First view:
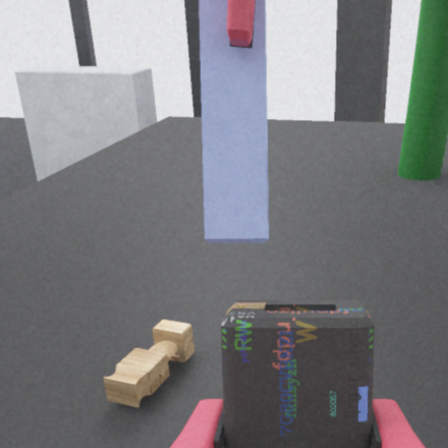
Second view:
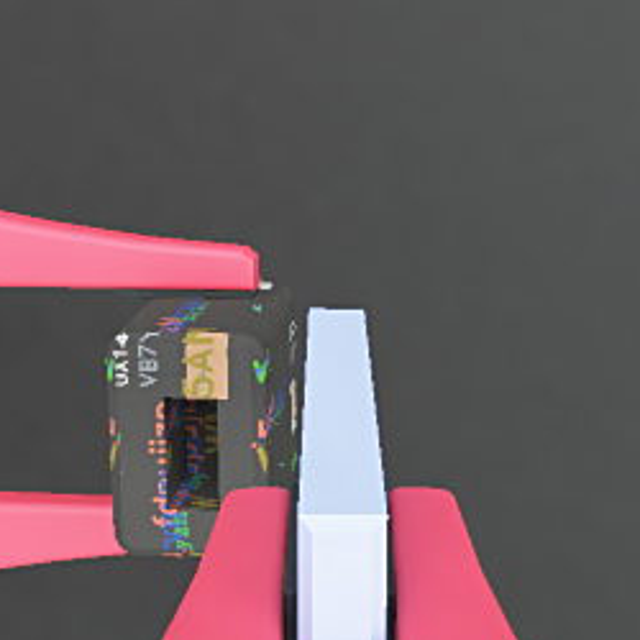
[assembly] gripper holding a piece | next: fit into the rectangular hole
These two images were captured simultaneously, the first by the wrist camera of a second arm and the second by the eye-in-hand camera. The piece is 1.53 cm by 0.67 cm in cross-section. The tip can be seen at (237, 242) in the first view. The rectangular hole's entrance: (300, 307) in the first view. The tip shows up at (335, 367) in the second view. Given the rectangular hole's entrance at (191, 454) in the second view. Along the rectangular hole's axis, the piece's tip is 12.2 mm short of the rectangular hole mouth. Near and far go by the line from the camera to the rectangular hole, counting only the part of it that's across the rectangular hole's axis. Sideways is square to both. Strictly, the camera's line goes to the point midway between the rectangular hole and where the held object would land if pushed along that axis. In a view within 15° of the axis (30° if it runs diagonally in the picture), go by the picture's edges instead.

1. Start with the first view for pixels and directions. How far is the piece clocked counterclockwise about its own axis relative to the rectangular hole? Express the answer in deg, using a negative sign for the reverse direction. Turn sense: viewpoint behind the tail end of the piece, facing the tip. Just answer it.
-1

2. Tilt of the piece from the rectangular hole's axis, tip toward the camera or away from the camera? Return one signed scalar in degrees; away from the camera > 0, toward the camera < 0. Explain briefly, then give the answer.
If it were straight, the piece would be seen about 84° from end-on
It's seen about 90° from end-on
Its tail end leans 90 - 84 = 6° away from the camera, so its tip points toward the camera
Answer: -6

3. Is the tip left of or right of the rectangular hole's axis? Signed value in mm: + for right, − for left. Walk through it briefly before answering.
Tip at (237, 242), rectangular hole at (300, 307)
Gap along the axis ≈ 12.2 mm
Pushed straight in, it lands at (238, 290)
Its miss has a component of 61.3 px left
Scale that way ≈ 4.21 px/mm
Offset = 61.3 / 4.21 = 14.6 mm
Answer: -14.6

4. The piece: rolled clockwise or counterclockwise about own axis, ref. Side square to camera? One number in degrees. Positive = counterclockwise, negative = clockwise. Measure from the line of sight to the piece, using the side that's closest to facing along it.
-7

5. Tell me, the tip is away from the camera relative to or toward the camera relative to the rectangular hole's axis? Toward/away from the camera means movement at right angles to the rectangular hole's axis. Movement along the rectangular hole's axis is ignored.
Away

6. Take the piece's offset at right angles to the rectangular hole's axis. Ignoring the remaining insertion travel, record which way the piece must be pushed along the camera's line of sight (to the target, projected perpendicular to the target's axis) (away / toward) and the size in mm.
Toward, 21.7 mm

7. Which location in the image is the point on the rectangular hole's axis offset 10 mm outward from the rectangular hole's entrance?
(300, 262)

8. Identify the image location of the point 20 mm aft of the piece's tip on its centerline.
(235, 161)

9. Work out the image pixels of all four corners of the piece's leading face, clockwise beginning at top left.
(209, 243), (212, 243), (264, 242), (262, 242)

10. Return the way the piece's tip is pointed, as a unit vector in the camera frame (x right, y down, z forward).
[0.01, 0.99, 0.11]

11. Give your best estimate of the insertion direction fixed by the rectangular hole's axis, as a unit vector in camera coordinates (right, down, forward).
[0.00, 0.98, 0.21]

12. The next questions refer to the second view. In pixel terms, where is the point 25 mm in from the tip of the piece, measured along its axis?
(337, 424)

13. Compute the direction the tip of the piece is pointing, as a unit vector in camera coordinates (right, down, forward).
[-0.02, -0.18, 0.98]

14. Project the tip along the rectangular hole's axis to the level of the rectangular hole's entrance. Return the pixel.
(343, 343)
